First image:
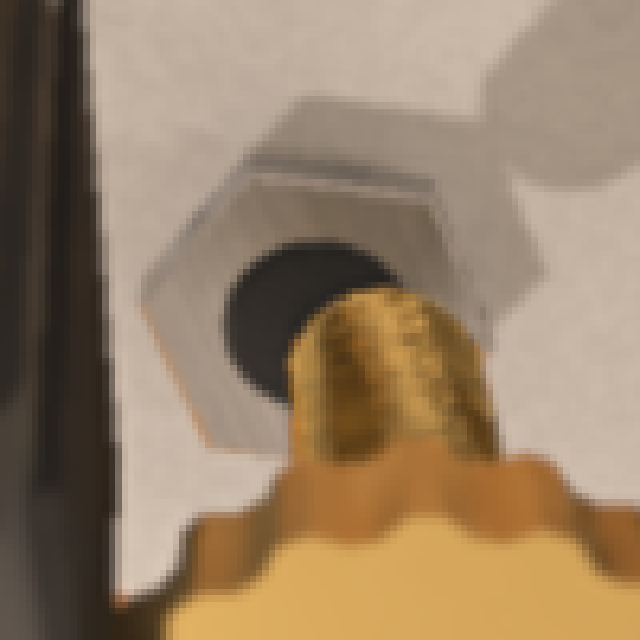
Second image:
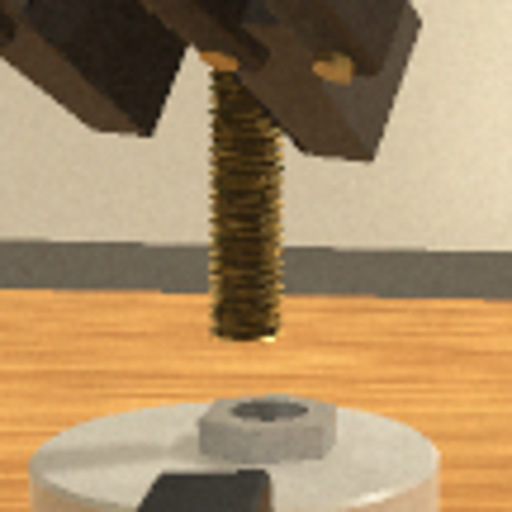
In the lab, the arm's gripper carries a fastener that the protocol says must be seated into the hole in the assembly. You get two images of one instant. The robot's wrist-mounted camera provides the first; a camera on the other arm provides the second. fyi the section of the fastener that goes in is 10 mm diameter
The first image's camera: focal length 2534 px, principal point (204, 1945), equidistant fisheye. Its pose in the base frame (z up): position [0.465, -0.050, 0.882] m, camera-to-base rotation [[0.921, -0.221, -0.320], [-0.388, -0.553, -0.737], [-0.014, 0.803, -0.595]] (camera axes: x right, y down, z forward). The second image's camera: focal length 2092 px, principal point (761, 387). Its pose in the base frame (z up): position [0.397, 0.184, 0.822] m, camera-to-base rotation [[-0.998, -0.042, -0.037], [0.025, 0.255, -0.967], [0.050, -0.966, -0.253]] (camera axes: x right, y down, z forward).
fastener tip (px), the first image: (387, 376)
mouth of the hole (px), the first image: (317, 326)
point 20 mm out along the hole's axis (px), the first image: (327, 443)
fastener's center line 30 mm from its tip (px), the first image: (410, 596)
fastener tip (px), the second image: (246, 336)
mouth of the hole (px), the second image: (268, 410)
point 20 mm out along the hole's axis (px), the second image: (267, 265)
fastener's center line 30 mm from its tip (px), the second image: (246, 113)
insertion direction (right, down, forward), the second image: [-0.05, 0.97, 0.25]
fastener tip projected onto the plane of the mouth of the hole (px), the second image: (247, 407)
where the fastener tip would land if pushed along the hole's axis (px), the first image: (378, 321)

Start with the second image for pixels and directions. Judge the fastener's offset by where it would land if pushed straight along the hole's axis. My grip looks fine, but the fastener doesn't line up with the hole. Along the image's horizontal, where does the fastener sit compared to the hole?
To the left of it.

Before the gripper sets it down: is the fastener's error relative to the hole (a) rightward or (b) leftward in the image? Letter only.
b

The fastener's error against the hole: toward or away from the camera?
Away

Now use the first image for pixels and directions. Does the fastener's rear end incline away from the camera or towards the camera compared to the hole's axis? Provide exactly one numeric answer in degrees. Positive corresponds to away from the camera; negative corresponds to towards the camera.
-0.1
